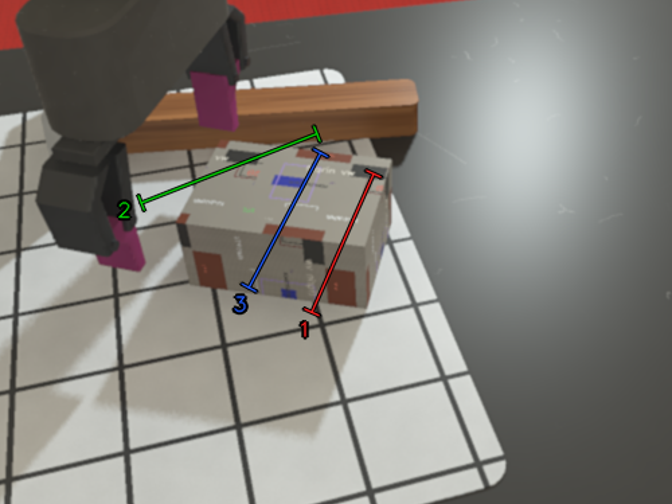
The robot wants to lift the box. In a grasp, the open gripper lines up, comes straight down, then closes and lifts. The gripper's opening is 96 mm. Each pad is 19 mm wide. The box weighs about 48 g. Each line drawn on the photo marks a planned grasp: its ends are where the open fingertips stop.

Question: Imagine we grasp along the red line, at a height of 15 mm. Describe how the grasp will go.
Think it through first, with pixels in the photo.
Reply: Open fingertips: (311, 312) and (373, 173)
Way in: clear.
The fingers overlap it by 24 mm from their tips.
Width at the pads: 60 mm
Once gripped, the pads press on it head-on.
Weight: about 48 g
Center of mass: (291, 221), 25 mm horizontally from the middle of where it's gripped
The pads can hold that.
Answer: It's held firmly, and lifts cleanly.
